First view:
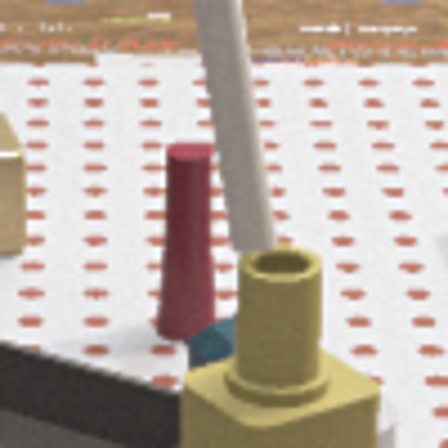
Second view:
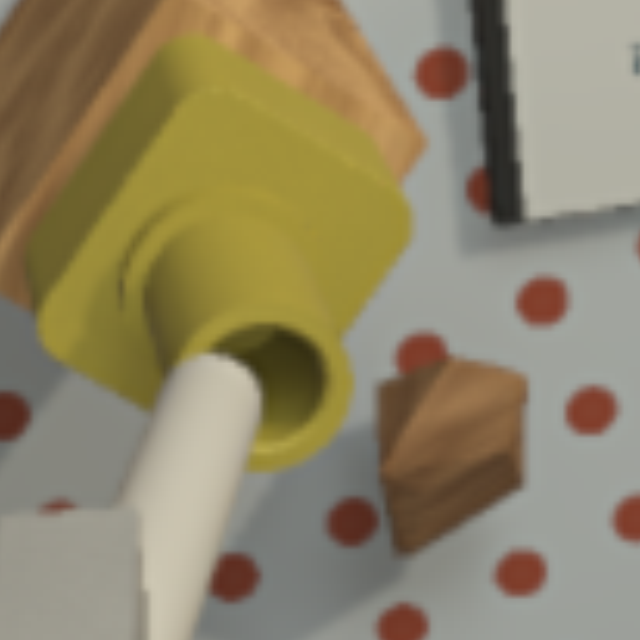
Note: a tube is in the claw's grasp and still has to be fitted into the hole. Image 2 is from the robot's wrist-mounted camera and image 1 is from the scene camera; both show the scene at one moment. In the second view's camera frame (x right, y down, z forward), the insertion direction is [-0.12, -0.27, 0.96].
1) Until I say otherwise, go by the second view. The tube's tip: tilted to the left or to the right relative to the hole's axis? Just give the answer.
Right
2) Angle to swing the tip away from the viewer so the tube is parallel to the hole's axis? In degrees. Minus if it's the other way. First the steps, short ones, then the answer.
Tip at (210,404)
30 mm back along its center line: (173,506)
If it were straight, that would be at (260,554)
The difference has a component of 68.1 px toward the viewer
At about 11.02 px/mm, that's 68.1 / 11.02 = 6.2 mm
Its rear end leans asin(6.2 / 30) = 12° that way, so its tip points away from the viewer
Answer: -12
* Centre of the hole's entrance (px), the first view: (280,262)
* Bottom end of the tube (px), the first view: (255,247)
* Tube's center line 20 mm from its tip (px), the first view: (239,147)
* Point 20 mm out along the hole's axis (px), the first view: (282,167)
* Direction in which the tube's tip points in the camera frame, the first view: [0.16, 0.99, 0.03]
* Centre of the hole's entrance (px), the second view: (262,388)
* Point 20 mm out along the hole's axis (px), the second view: (298,482)
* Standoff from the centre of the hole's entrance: 2.3 mm
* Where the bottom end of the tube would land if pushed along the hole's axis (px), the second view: (207,394)
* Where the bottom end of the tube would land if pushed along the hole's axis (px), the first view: (255,258)
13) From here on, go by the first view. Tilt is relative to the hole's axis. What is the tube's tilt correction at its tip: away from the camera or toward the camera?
The tip needs 12° away from the camera.
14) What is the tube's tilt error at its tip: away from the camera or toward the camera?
The tip is off by 12° toward the camera.
